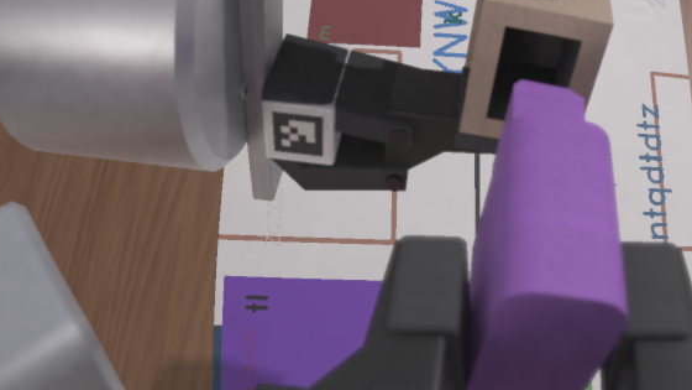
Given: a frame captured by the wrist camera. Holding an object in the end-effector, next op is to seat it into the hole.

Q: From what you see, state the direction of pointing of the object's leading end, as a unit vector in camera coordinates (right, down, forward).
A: [0.01, -0.74, 0.67]
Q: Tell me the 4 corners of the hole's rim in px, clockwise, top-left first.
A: (505, 25), (582, 40), (556, 130), (485, 118)
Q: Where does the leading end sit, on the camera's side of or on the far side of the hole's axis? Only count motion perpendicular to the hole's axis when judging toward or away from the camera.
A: Far side
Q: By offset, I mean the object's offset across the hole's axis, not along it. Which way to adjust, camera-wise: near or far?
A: Near.
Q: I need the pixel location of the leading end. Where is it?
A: (536, 113)
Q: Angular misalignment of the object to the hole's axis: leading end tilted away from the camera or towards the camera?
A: Towards
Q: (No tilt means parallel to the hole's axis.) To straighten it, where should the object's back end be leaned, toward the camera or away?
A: It should be leaned toward the camera.
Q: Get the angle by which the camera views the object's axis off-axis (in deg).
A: 39°
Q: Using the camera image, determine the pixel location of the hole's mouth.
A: (532, 80)
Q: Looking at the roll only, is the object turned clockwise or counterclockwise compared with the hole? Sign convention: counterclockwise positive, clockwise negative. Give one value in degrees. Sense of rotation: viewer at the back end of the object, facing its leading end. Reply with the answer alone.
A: -1
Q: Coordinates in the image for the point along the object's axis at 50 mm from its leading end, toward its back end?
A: (534, 328)
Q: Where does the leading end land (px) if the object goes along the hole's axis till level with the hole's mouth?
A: (536, 91)
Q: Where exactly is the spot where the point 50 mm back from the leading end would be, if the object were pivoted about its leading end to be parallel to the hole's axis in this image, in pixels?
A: (528, 321)
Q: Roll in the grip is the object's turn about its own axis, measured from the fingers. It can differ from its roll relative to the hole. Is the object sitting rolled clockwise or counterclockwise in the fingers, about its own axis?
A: Clockwise
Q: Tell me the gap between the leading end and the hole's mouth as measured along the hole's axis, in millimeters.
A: 7.7 mm
